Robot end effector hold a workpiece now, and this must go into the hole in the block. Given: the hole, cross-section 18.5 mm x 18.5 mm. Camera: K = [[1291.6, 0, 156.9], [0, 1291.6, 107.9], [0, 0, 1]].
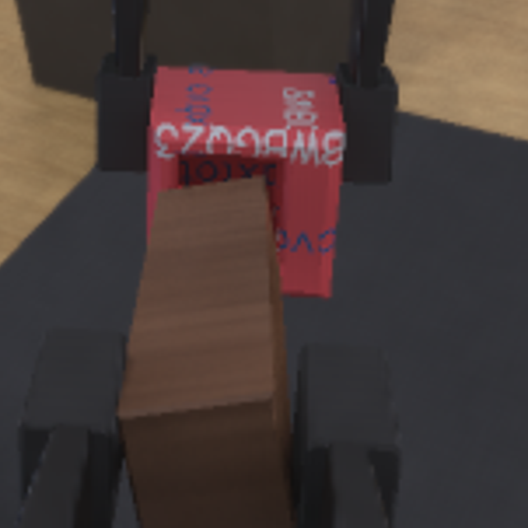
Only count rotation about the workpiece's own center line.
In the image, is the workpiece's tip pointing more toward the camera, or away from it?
Away
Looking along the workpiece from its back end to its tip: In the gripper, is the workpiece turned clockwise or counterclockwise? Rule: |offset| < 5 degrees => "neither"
Counterclockwise
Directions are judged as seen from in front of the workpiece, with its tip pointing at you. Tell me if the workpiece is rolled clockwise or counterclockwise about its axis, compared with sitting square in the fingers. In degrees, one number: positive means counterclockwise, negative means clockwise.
-12
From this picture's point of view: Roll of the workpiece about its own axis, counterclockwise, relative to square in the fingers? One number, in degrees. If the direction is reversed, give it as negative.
+12
